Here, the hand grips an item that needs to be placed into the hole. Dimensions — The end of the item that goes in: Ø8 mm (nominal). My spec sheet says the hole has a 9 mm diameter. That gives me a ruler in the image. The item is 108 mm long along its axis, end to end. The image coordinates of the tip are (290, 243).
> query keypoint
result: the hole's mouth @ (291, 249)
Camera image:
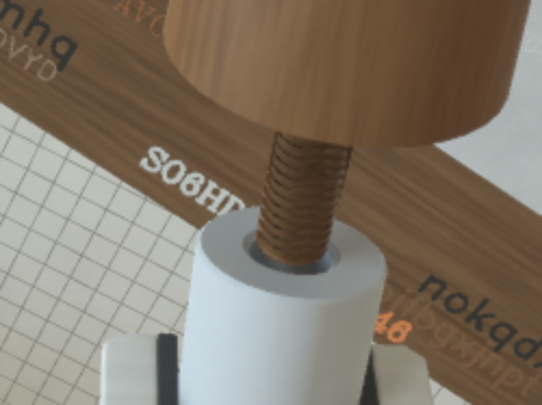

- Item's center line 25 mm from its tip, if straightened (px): (328, 21)
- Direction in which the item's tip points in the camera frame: [-0.08, 0.80, 0.59]
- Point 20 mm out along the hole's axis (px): (321, 75)
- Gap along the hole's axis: 1 mm
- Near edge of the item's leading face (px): (286, 265)

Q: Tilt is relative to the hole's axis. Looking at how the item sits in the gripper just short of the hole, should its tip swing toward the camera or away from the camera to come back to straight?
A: Its tip should swing 10° toward the camera.
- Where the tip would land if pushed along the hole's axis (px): (289, 249)
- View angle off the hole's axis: 61°

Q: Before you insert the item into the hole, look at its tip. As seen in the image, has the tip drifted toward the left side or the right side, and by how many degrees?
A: The left side, 2 degrees

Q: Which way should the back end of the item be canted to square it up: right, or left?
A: It should be canted left.
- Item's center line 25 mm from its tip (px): (336, 39)
